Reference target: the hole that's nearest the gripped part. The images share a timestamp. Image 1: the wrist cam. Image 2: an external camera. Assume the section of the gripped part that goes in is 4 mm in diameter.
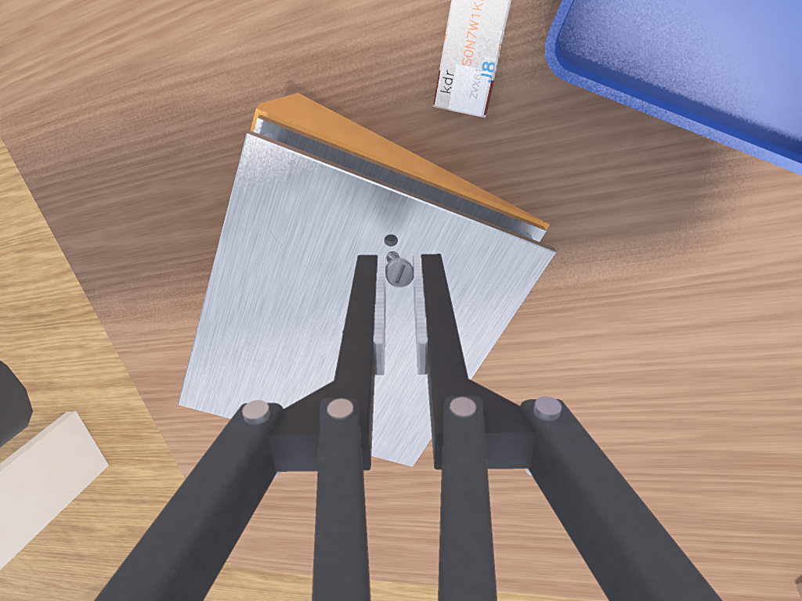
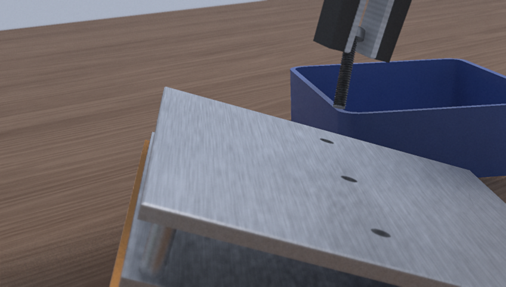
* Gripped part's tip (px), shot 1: (392, 257)
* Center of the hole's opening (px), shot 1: (390, 240)
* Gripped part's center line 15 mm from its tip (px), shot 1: (396, 266)
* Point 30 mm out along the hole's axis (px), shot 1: (390, 292)
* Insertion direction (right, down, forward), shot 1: [0.00, -0.57, 0.82]
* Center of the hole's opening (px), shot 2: (326, 141)
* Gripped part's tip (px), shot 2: (338, 107)
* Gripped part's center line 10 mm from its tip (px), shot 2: (344, 75)
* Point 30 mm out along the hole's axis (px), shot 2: (357, 46)
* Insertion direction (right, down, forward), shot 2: [-0.28, 0.94, 0.21]
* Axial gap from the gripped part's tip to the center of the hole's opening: 10.8 mm
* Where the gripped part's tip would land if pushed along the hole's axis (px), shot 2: (328, 141)
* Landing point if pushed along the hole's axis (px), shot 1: (392, 240)
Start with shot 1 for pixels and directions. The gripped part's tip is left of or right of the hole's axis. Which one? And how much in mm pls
0.6 mm right
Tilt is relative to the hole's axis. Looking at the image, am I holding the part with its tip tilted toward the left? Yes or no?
Yes
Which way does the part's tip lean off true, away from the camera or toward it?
Away
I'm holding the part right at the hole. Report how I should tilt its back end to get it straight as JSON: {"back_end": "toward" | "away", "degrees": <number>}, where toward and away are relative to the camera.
{"back_end": "away", "degrees": 20}
